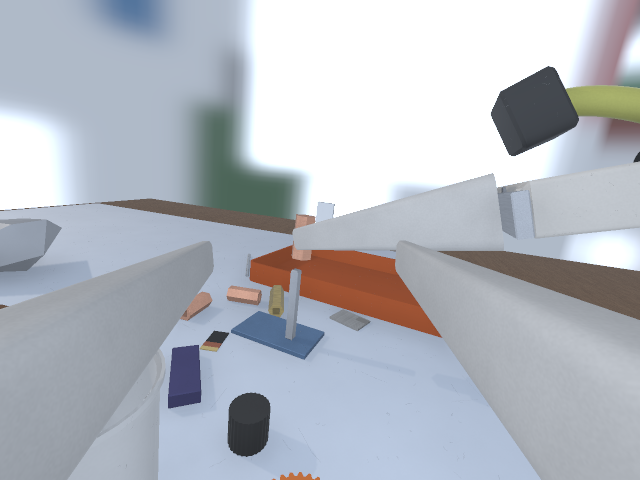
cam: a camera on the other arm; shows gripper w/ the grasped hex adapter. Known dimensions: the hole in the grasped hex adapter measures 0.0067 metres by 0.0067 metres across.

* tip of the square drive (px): (296, 269)
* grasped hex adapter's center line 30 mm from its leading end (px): (305, 218)
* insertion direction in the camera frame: [-0.10, 0.97, 0.23]
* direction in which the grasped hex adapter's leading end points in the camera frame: [-0.12, 0.97, 0.19]
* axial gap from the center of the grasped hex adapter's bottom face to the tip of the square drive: 10.3 mm
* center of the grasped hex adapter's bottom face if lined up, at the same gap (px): (297, 256)
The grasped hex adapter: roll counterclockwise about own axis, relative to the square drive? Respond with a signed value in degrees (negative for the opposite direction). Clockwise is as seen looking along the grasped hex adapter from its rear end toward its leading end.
-28
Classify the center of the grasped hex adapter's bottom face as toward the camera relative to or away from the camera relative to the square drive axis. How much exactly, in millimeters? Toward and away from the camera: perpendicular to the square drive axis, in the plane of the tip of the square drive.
Can't tell exactly from this view: probably between 9.0 mm toward and 2.0 mm away. A closer look or another angle would help.
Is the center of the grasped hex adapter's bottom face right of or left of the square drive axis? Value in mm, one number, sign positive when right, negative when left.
2.6
